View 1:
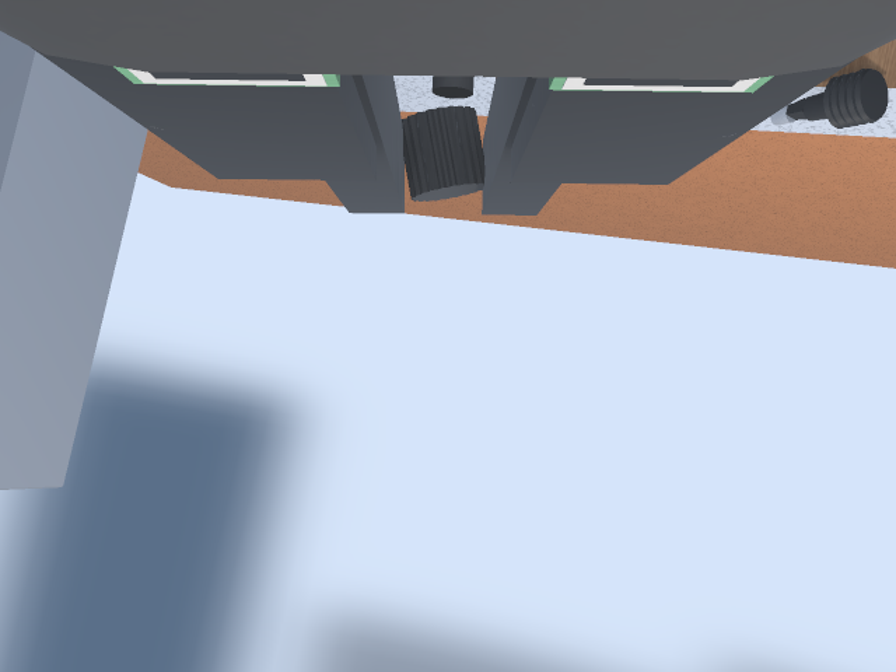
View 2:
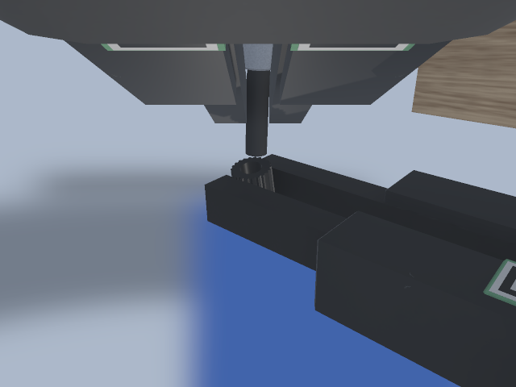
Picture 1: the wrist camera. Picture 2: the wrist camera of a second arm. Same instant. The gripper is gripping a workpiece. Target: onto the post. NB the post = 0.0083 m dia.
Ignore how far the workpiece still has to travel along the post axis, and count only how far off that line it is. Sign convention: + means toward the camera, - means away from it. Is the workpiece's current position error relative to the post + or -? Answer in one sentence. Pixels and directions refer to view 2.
The error is +.
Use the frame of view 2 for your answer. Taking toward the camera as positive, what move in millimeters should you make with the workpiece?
-2.2 mm
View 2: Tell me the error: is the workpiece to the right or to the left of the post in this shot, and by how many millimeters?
To the left, 1.8 millimeters
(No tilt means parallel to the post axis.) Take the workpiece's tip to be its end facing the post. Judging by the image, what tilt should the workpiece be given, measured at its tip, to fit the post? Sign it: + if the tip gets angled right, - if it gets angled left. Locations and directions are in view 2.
8.8°
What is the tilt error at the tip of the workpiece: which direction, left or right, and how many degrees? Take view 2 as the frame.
Left, 8.8°
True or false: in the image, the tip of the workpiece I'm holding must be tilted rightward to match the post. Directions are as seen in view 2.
True
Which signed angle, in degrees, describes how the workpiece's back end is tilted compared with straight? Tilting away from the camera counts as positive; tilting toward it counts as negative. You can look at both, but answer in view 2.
+10.8°
